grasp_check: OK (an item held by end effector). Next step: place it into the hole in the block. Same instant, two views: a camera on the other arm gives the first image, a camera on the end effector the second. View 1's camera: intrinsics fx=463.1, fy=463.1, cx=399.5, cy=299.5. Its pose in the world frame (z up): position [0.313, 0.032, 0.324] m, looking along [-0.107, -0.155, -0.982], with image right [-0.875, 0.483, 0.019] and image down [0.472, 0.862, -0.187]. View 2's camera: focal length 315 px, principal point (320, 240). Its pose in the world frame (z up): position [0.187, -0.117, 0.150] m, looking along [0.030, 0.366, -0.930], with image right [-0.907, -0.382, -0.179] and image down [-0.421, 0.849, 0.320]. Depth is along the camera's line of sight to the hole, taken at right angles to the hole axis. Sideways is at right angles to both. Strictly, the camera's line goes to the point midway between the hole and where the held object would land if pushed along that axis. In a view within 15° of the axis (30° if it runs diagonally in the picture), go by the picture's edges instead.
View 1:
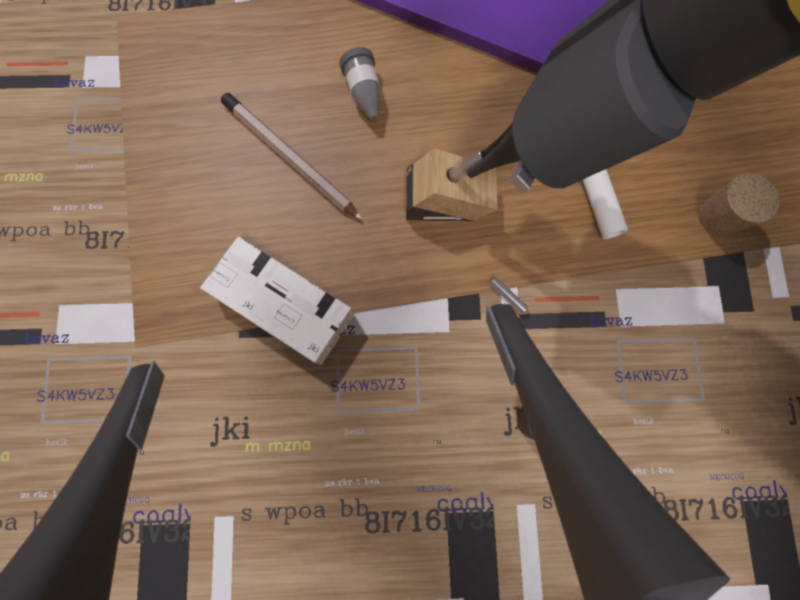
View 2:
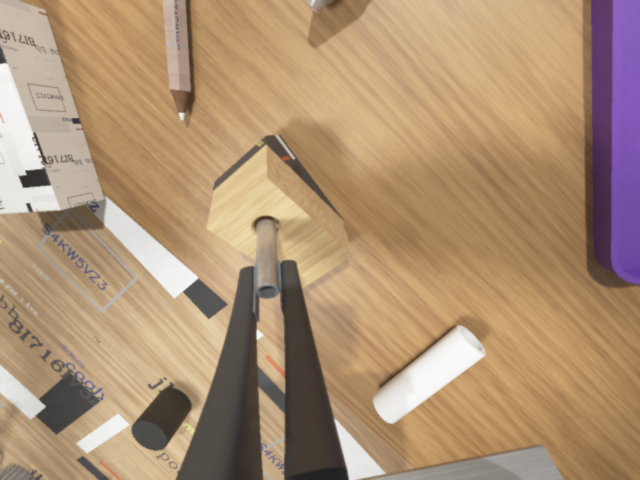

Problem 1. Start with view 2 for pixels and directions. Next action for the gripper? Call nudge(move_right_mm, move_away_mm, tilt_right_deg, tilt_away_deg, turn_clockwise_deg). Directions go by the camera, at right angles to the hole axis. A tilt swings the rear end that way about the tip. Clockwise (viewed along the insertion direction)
nudge(0.0, 0.1, 0, 0, 0)
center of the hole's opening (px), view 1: (453, 175)
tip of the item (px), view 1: (453, 174)
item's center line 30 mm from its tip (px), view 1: (483, 155)
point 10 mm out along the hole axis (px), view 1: (462, 169)
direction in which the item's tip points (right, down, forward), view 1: [-0.50, 0.16, 0.85]
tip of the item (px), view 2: (266, 227)
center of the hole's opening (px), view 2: (266, 227)
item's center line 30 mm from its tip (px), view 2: (267, 288)
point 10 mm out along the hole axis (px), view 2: (266, 245)
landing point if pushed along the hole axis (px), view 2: (266, 227)
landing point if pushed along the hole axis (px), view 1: (453, 175)
